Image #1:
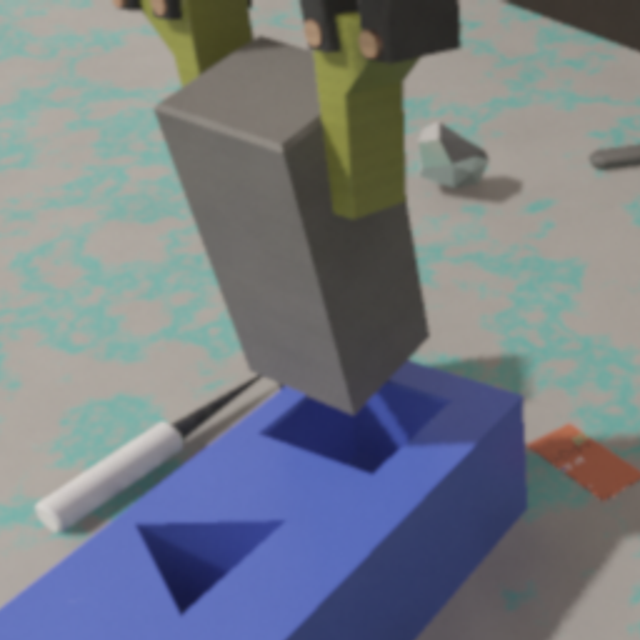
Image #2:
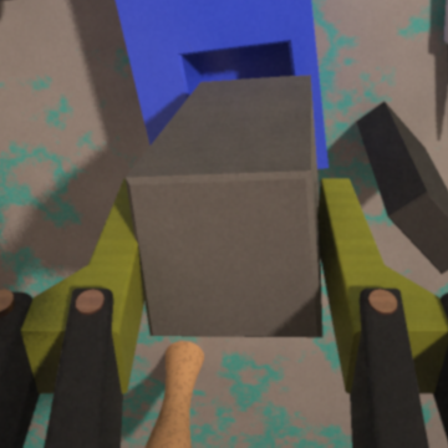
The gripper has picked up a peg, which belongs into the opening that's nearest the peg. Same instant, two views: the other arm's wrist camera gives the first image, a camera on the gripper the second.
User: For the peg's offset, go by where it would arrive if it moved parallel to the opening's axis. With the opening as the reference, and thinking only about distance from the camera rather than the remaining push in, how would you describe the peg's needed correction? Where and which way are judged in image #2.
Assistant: Closer to the camera
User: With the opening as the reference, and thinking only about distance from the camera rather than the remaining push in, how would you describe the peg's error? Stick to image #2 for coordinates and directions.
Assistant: Further from the camera than the target
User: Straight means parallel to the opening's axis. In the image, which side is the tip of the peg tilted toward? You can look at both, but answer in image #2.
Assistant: Right
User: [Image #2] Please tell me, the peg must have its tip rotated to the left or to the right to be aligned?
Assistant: To the left.
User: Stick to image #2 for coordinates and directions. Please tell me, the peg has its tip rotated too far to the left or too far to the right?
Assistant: Too far to the right.
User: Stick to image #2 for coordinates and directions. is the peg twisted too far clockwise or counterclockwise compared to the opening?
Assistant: clockwise
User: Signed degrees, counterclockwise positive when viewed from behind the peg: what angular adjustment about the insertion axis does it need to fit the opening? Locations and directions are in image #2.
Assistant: +2
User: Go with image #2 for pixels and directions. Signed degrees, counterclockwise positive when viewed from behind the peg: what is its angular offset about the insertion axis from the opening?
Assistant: -2
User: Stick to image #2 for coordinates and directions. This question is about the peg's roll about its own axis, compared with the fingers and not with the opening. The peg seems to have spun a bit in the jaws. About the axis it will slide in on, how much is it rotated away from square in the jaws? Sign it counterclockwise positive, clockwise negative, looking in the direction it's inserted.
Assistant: 6°
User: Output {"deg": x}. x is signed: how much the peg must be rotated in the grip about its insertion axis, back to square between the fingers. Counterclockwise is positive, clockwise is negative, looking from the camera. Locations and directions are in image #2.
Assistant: {"deg": -6}
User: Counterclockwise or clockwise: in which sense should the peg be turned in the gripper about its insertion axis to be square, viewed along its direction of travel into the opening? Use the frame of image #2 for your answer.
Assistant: Clockwise
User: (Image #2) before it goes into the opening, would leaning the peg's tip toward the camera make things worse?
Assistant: no
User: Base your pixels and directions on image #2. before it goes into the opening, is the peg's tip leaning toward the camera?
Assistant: no
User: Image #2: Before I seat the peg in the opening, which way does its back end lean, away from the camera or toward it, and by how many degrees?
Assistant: Toward the camera, by 8 degrees.
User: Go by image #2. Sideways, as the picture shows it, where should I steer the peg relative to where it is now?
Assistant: Further left
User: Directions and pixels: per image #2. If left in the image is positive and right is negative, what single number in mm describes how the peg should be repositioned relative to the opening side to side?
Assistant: +6.9 mm
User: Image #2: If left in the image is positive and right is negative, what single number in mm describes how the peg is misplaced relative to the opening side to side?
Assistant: -6.9 mm
